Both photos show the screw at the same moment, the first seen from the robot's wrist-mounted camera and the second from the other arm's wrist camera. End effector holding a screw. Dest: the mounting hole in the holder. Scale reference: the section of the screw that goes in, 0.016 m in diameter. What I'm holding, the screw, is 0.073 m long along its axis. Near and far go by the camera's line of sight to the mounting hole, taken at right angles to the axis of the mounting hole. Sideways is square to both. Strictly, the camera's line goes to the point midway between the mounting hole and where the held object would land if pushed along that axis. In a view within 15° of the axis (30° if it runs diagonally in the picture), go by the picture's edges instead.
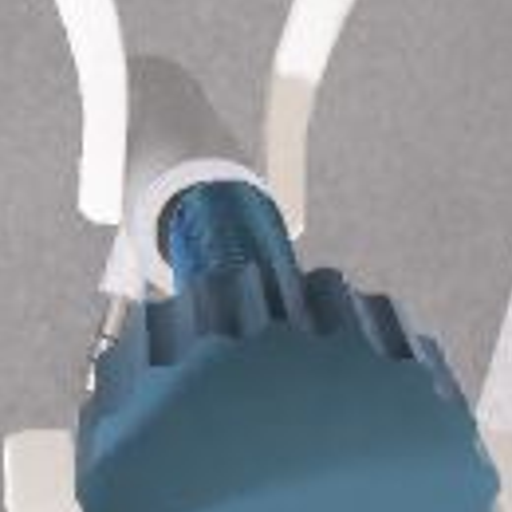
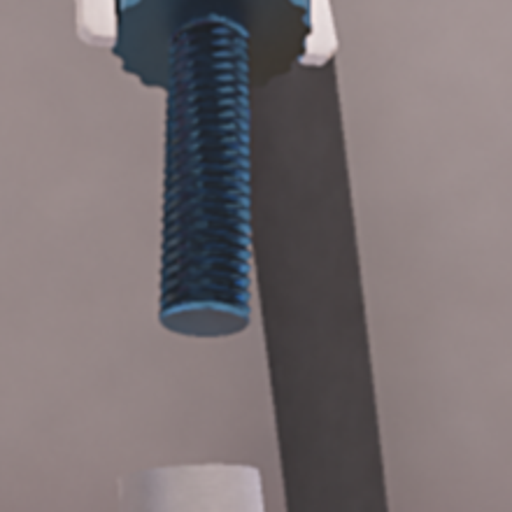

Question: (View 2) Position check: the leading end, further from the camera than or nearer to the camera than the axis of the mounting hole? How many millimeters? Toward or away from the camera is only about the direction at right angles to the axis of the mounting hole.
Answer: 8.0 mm nearer

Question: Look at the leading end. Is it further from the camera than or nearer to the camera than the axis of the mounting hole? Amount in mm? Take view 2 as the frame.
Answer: 8.0 mm nearer

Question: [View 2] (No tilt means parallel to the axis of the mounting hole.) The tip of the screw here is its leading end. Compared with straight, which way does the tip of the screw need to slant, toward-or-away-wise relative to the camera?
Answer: Away from the camera

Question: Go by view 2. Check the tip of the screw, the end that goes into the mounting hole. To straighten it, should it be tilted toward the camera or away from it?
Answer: Away from it

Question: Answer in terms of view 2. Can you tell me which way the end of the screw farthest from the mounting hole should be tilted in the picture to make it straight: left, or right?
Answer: Left

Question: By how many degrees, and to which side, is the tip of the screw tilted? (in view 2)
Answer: 7° to the left
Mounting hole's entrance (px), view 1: [207, 231]
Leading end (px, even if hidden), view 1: [226, 230]
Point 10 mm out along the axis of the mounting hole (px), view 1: [219, 255]
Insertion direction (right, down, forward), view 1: [-0.05, -0.21, 0.98]
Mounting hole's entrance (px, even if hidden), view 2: [187, 475]
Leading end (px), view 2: [204, 323]
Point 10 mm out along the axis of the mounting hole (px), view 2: [181, 417]
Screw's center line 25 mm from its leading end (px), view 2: [206, 193]
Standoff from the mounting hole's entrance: 24.3 mm
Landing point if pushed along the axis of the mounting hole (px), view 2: [219, 467]
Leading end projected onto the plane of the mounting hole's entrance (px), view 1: [194, 173]
